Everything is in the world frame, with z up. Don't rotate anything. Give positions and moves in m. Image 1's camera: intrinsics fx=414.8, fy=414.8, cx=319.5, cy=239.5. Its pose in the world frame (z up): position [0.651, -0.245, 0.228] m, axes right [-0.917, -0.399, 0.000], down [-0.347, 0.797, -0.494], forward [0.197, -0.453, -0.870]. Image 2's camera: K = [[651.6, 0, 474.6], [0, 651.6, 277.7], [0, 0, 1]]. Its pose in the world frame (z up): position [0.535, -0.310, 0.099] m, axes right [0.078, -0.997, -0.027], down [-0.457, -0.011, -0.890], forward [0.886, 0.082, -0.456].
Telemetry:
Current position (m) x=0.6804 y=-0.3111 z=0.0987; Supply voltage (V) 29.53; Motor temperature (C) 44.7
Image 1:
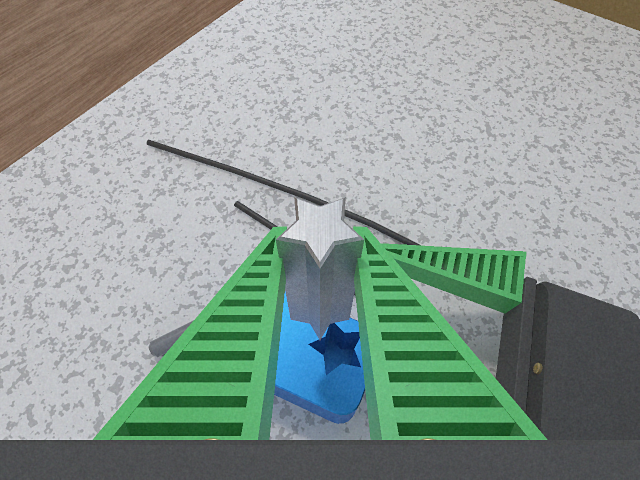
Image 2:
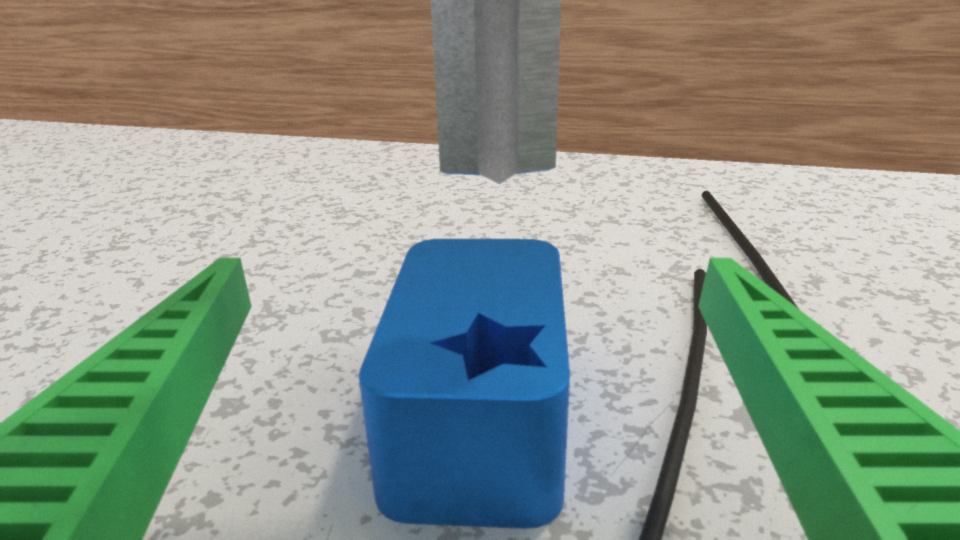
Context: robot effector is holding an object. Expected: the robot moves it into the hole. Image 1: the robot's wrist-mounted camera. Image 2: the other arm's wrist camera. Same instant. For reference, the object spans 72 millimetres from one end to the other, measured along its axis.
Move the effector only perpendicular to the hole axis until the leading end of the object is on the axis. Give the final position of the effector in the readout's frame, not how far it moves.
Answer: x=0.6699 y=-0.3103 z=0.0987
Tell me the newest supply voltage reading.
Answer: 29.53 V
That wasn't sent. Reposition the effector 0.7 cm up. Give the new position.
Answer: x=0.6804 y=-0.3111 z=0.1057
